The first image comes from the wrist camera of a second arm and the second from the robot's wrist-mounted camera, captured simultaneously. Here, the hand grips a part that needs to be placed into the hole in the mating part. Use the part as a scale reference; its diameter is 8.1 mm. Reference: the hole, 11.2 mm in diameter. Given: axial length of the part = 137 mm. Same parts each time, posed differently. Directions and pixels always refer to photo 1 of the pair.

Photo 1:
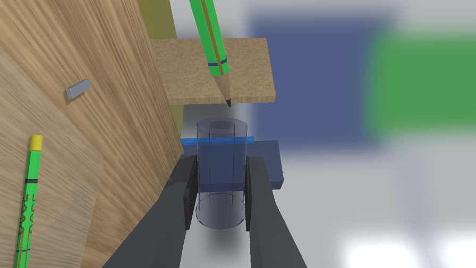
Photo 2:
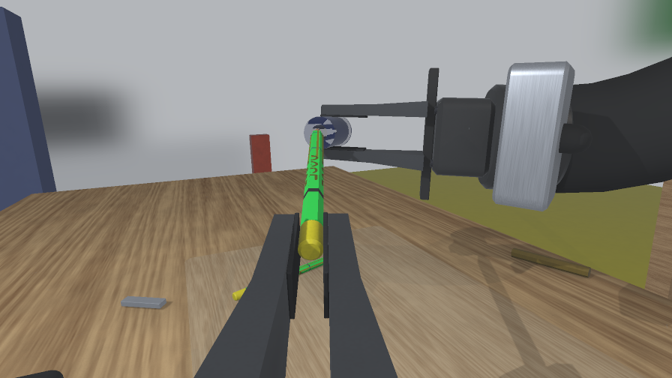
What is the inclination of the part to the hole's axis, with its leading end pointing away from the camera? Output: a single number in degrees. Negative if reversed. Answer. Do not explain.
16
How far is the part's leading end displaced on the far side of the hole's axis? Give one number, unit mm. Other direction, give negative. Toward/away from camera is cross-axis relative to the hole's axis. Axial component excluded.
-1.4
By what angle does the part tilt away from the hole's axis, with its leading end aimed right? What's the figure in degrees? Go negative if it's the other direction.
14
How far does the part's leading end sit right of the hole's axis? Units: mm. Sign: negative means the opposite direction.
3.2
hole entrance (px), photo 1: (222, 124)
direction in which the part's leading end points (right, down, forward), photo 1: [0.21, 0.78, 0.60]

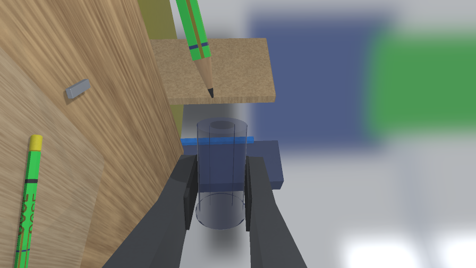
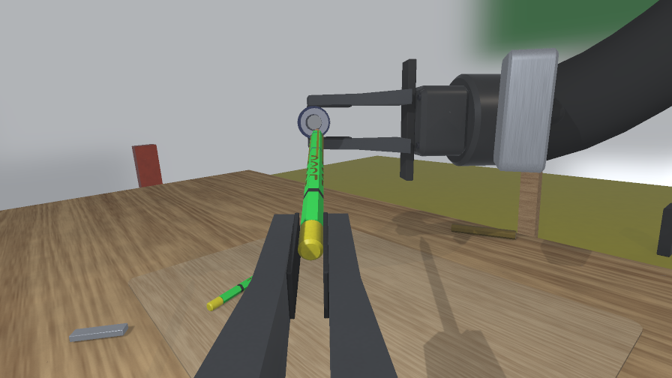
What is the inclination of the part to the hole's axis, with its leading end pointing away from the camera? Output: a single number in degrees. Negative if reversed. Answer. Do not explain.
-2
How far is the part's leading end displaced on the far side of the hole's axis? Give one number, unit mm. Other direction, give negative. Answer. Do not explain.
-2.3
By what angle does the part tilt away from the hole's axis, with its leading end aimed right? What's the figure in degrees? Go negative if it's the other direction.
15
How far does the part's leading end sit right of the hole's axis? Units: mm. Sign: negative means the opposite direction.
-4.0
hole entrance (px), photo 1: (222, 124)
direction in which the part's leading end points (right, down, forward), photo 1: [0.22, 0.91, 0.34]

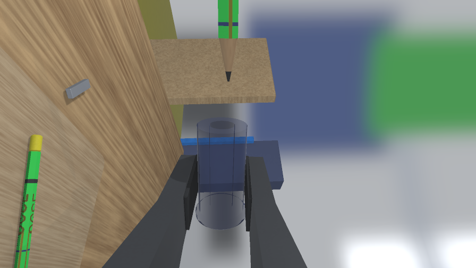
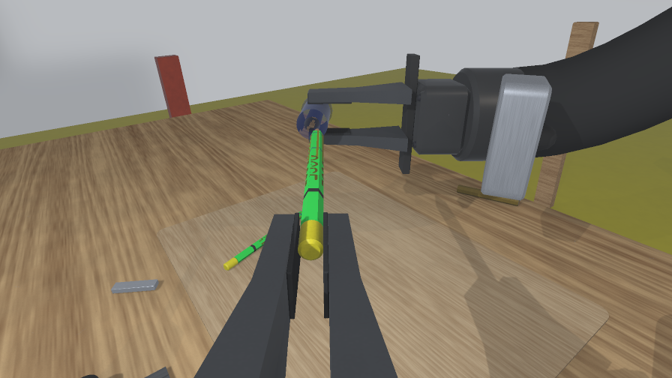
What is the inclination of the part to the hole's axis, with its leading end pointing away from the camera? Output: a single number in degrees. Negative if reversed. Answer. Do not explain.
3
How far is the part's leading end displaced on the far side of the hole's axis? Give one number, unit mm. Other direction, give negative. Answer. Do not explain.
-5.4
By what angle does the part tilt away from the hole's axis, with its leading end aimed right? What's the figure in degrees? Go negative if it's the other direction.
1
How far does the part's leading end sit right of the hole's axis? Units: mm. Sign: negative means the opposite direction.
2.2
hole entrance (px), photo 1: (222, 124)
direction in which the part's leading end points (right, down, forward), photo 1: [-0.01, 0.91, 0.41]
